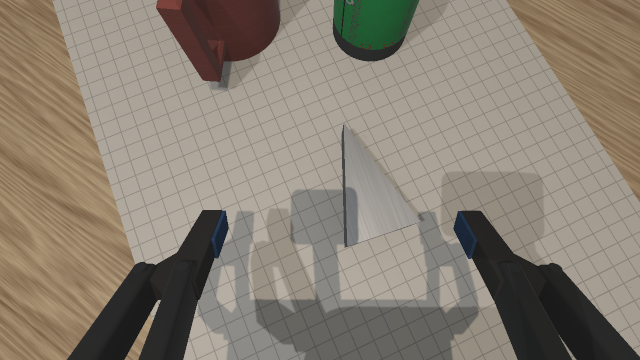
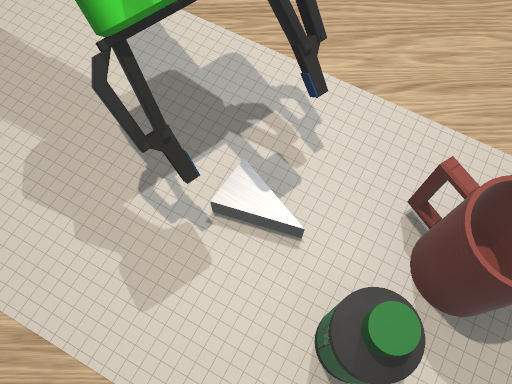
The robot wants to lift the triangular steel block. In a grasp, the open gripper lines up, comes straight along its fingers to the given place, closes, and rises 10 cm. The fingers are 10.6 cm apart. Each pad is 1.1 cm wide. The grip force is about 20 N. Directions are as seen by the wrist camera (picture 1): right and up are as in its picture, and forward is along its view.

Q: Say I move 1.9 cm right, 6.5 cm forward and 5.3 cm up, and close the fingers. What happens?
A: It swings in the fingers, since they grip too far from its center of mass.
